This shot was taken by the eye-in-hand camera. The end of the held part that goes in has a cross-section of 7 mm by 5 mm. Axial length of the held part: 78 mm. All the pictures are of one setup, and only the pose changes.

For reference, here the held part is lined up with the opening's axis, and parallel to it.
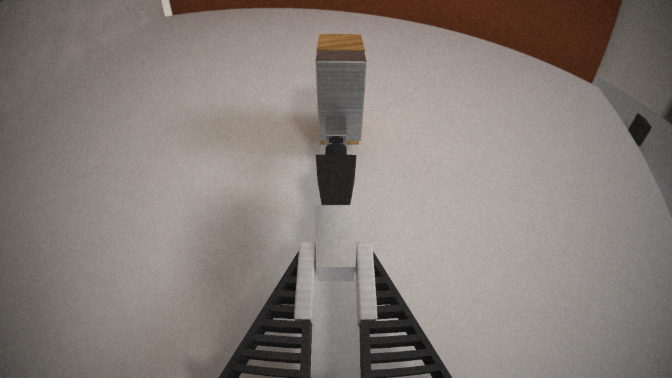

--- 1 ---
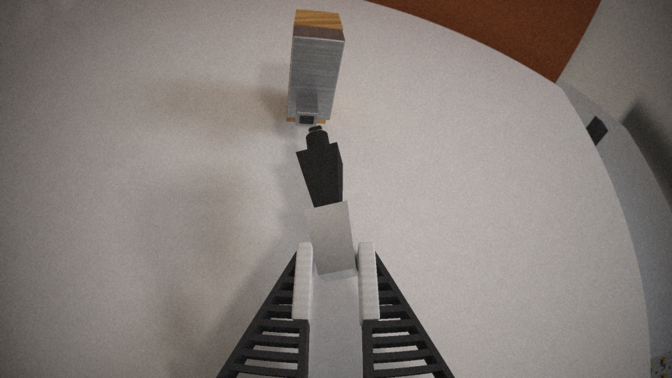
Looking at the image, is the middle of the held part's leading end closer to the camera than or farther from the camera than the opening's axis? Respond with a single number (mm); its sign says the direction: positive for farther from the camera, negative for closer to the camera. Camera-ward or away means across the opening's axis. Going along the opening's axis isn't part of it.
0.5

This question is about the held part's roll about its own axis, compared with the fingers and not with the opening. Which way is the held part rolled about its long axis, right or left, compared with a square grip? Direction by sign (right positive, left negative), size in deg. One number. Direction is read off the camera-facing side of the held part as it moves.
-10

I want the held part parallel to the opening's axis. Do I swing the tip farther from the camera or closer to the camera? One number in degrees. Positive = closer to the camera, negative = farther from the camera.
-5
